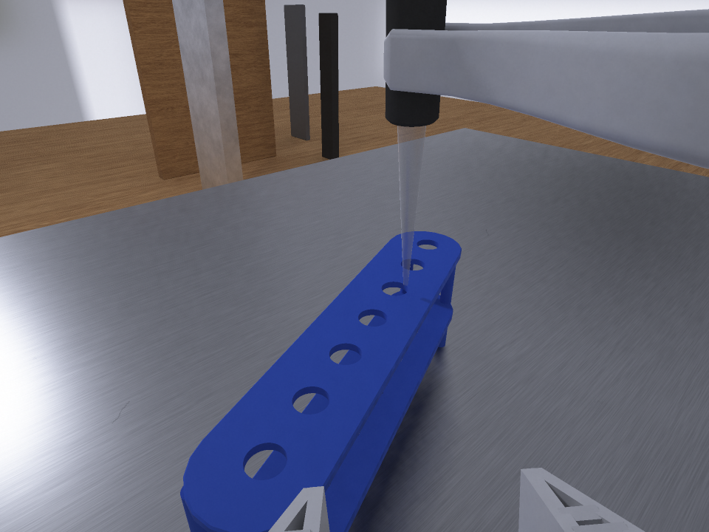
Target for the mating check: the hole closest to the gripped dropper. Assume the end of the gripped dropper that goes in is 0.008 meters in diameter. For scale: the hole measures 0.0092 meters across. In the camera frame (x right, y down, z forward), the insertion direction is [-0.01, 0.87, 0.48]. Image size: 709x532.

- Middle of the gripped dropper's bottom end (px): (405, 284)
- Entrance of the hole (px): (394, 288)
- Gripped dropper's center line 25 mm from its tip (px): (408, 216)
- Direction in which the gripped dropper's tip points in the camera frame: [0.03, 0.84, 0.54]
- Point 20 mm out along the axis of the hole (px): (398, 235)
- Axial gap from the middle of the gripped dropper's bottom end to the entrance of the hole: 3.3 mm
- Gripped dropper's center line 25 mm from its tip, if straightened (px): (411, 214)
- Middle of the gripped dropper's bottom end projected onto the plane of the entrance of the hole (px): (405, 292)
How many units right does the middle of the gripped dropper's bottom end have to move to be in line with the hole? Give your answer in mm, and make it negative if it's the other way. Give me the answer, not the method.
-3.5
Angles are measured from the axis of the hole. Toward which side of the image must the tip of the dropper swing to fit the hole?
Left
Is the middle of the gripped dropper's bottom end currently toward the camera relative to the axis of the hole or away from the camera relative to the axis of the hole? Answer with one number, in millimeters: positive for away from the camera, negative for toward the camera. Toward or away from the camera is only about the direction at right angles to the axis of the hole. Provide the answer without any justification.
-2.2
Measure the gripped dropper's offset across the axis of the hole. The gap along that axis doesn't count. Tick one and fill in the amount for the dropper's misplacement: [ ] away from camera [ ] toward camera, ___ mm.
Toward camera, 2.2 mm
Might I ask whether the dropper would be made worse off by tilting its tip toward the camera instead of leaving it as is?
No
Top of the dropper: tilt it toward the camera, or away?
Away
